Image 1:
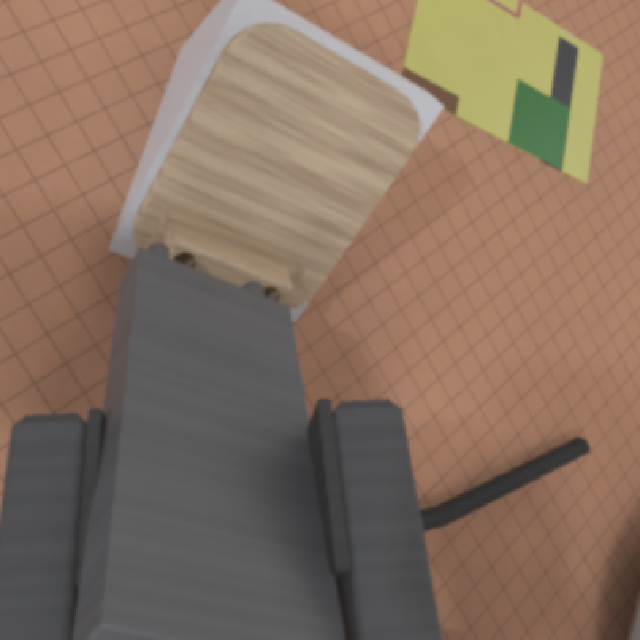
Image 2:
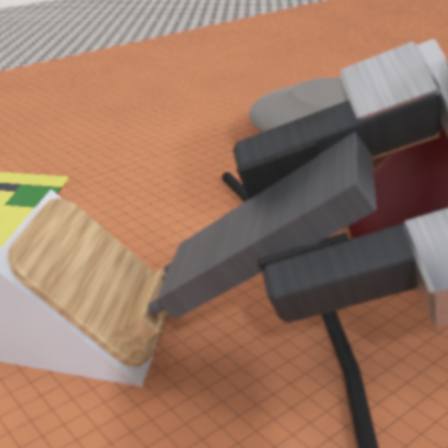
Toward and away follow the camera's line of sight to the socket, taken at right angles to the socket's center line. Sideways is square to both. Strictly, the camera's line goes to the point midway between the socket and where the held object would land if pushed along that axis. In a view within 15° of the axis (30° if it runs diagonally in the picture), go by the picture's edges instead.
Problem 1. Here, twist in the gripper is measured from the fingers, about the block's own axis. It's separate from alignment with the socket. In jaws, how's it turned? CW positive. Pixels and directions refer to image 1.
+29.1°
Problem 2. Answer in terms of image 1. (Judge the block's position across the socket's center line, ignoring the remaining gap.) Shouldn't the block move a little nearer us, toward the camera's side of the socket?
No
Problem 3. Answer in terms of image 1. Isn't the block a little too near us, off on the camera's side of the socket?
Yes
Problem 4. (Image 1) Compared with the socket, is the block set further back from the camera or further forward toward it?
Further forward
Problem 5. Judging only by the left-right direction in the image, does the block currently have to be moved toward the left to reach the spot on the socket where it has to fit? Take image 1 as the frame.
No
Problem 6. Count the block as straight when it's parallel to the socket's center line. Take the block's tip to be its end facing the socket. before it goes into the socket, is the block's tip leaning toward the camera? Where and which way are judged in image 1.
yes
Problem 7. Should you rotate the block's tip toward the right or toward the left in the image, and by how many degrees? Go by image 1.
Toward the left, 4.5°
